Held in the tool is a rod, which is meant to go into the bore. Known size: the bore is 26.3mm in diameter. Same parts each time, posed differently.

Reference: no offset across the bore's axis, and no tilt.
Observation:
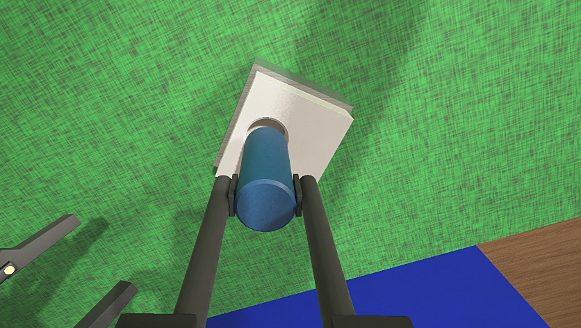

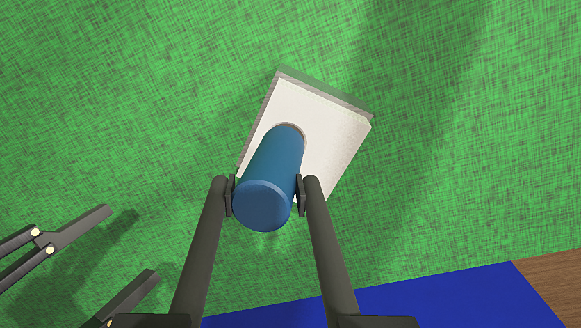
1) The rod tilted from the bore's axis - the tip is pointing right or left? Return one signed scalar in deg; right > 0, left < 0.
4
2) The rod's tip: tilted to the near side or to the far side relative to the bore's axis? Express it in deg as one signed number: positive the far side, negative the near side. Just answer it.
-2
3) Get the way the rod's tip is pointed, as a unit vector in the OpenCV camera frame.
[0.21, -0.44, 0.87]

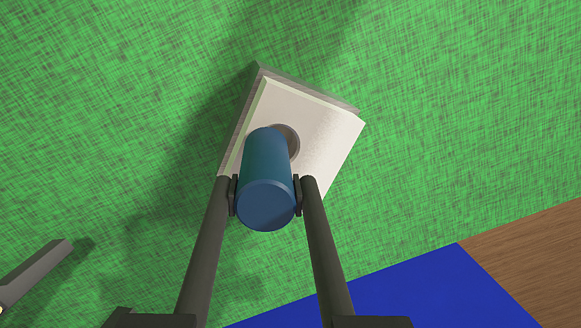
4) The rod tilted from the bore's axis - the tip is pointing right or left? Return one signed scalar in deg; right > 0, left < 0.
6
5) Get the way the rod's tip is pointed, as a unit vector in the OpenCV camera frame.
[0.02, -0.43, 0.90]

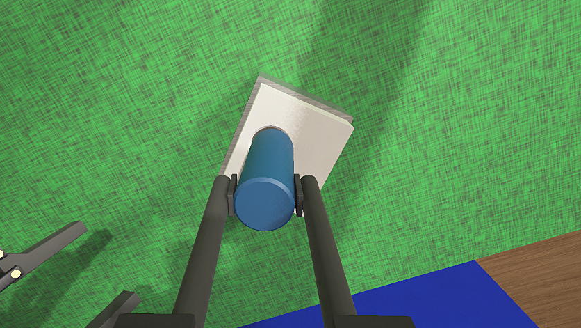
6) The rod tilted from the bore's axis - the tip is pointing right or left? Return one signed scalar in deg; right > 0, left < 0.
4
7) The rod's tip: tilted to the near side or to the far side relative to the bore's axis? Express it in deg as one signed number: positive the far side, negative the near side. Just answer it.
-2
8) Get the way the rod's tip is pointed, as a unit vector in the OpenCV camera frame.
[0.09, -0.40, 0.91]

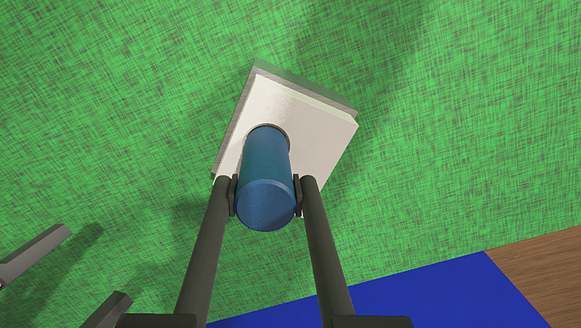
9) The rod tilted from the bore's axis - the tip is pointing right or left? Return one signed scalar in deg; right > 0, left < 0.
0
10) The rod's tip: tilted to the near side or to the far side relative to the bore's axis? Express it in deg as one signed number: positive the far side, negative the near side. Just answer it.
1
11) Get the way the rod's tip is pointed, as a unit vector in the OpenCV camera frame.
[0.02, -0.43, 0.90]

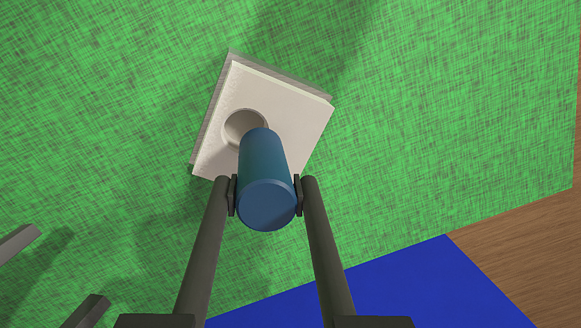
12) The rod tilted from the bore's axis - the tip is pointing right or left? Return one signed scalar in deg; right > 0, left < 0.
3
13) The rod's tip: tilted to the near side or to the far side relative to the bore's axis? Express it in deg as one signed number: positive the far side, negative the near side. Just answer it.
0
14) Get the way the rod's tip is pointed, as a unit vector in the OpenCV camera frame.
[-0.04, -0.42, 0.91]

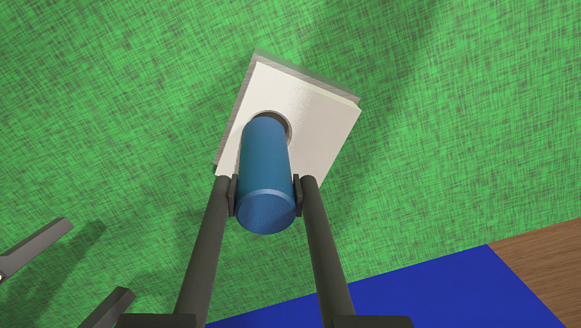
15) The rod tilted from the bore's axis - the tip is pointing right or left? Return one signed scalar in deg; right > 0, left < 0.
-2
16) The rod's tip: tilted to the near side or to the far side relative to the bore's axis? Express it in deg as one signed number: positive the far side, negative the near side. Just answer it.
-9
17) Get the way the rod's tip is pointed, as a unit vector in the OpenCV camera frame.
[0.00, -0.57, 0.82]

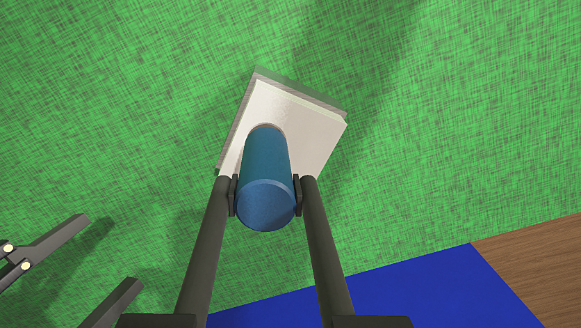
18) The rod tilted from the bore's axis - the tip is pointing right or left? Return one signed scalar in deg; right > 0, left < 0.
0
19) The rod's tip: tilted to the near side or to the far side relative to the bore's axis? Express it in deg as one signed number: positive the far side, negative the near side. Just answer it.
0
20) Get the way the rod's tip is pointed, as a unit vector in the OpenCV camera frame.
[0.02, -0.43, 0.90]
